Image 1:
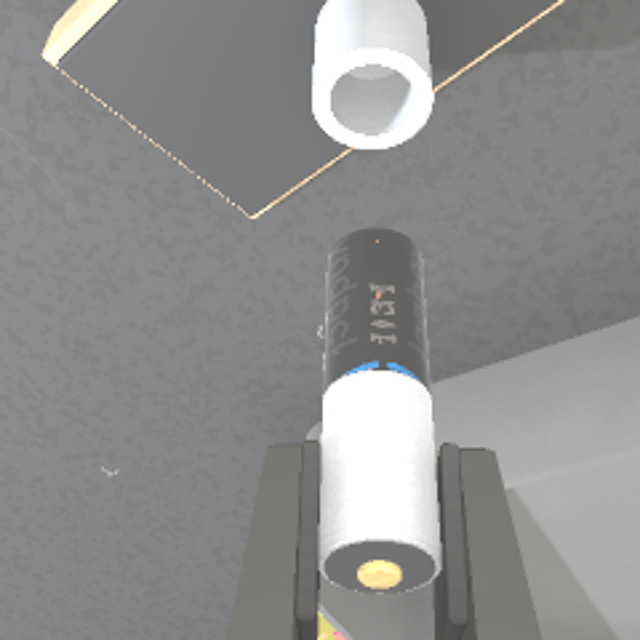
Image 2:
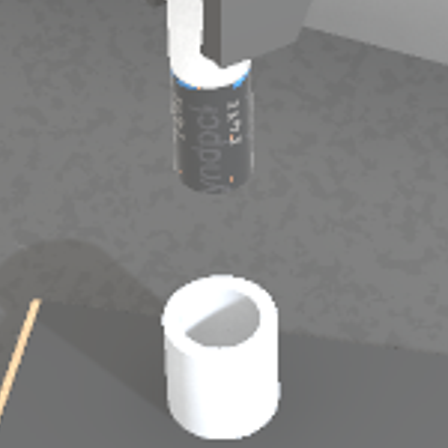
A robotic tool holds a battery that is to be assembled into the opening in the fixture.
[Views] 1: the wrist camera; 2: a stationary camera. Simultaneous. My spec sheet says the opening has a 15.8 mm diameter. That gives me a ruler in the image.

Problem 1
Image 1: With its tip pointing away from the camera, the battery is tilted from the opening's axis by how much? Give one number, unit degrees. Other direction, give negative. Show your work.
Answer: If it were straight, the battery would be seen about 45° from end-on
It's seen about 45° from end-on
Its back end leans 45 - 45 = 0°
Final answer: 0
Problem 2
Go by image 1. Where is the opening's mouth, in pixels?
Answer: (372, 101)
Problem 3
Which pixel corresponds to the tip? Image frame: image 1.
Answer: (374, 260)
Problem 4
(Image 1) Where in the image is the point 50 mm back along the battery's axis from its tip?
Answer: (379, 569)
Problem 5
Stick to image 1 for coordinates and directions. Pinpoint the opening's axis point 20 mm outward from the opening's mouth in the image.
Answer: (373, 171)
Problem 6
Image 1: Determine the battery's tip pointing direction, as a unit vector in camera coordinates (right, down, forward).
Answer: [0.03, -0.73, 0.68]
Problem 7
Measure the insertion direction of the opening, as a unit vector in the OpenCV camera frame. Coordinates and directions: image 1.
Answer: [0.03, -0.73, 0.68]
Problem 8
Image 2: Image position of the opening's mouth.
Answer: (220, 318)
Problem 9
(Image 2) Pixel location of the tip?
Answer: (214, 167)
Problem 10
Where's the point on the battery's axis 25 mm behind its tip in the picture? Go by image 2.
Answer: (210, 67)
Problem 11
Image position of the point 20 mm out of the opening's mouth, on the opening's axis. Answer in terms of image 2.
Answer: (217, 246)
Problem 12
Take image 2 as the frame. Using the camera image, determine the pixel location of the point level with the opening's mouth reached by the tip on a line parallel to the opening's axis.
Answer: (220, 318)
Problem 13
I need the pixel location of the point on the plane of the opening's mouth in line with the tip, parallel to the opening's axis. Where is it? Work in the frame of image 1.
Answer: (372, 101)
